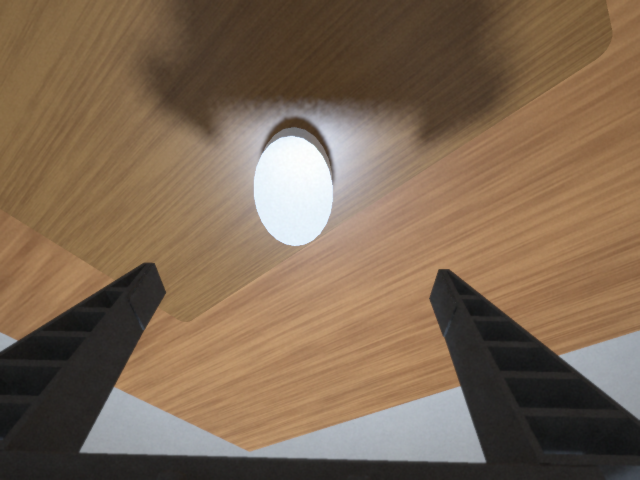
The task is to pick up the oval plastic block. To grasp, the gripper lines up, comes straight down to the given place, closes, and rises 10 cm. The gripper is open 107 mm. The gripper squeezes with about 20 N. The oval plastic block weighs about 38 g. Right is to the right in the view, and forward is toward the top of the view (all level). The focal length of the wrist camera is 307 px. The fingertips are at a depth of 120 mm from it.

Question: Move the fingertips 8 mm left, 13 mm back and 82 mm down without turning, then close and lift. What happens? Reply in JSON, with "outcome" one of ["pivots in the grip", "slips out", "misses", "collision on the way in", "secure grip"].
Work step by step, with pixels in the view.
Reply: Open fingertips: (210, 205) and (378, 208)
Their height above the table: 10 mm
Way in: clear.
The fingers overlap it by 6 mm from their tips.
Width at the pads: 46 mm
Once gripped, the pads press on it about 5° from head-on.
Weight: about 38 g
Center of mass: (294, 191), 10 mm horizontally from the middle of where it's gripped
The pads can hold that.
Answer: {"outcome": "secure grip"}
